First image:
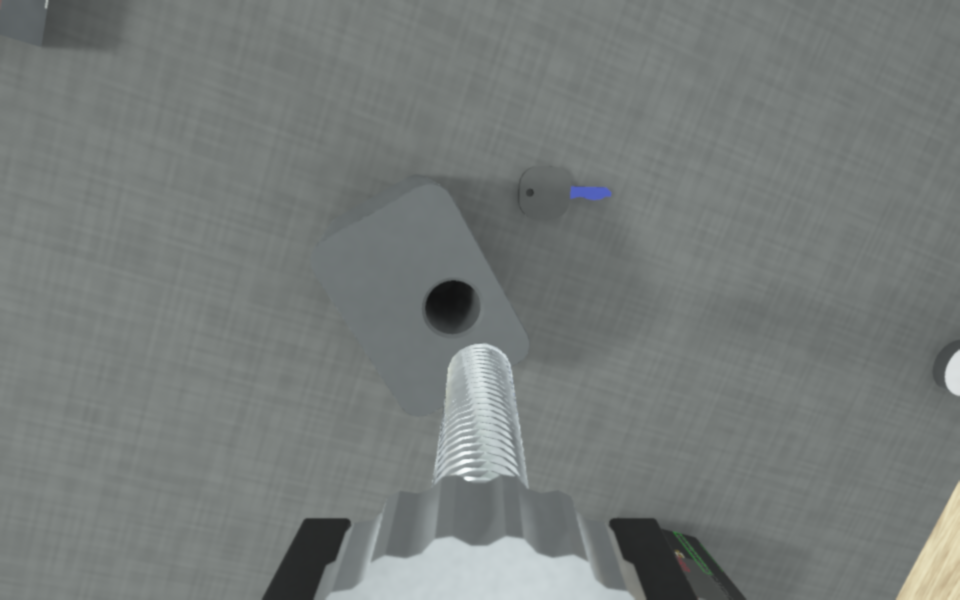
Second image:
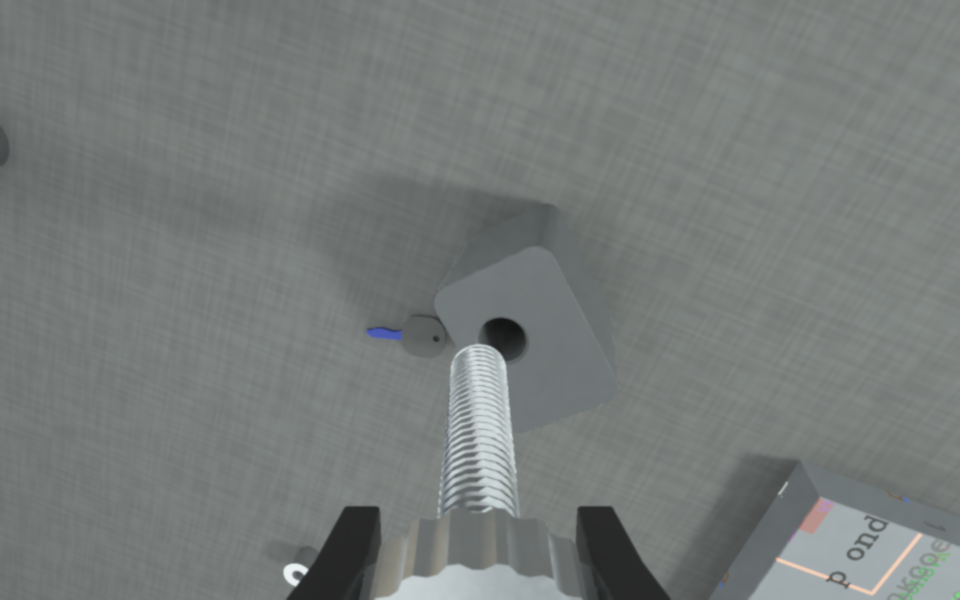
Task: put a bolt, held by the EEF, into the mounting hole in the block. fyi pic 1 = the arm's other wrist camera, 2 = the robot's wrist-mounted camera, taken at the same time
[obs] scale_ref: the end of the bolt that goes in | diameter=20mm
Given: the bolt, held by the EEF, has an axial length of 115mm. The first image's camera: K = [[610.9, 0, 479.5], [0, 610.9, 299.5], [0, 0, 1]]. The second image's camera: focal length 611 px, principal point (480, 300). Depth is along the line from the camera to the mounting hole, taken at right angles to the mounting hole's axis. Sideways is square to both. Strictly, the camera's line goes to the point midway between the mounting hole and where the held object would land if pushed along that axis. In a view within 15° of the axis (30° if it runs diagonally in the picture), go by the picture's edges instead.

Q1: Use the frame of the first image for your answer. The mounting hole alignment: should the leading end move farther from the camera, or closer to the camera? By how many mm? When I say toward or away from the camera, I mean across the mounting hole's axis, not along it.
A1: 10.1 mm closer
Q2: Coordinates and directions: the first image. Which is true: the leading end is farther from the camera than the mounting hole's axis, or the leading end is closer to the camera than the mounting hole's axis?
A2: farther
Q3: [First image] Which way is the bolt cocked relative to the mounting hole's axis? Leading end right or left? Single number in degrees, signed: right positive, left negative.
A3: 9
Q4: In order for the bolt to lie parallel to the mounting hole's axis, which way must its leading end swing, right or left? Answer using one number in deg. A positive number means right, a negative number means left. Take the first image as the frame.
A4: -9
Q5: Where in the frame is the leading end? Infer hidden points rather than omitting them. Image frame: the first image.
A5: (479, 372)
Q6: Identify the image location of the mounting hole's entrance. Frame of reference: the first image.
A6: (453, 308)
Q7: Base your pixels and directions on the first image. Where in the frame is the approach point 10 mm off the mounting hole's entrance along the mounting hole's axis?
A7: (456, 315)
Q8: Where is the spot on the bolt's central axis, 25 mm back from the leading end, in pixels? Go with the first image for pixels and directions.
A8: (479, 405)
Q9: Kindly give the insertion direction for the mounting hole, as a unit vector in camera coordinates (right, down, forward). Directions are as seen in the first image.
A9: [-0.16, -0.24, 0.96]
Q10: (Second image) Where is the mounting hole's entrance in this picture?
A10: (501, 341)
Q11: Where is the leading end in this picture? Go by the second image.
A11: (478, 367)
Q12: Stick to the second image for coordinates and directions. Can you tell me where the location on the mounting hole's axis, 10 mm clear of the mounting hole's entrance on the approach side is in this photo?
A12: (498, 351)
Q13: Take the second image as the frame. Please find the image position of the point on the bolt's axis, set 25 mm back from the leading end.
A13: (478, 404)
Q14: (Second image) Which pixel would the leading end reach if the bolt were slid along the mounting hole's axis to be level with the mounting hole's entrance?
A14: (494, 320)
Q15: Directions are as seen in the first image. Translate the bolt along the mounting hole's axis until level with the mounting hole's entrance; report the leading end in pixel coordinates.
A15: (461, 332)
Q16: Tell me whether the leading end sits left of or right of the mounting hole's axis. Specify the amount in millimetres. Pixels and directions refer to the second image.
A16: 5.5 mm left
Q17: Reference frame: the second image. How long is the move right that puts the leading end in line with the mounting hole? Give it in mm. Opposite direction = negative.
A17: 5.5
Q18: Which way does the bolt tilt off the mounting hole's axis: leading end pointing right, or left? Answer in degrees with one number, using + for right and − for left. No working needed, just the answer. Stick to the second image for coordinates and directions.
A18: -9
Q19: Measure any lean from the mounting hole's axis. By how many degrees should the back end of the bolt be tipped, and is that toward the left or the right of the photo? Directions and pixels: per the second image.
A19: 9°, toward the left.
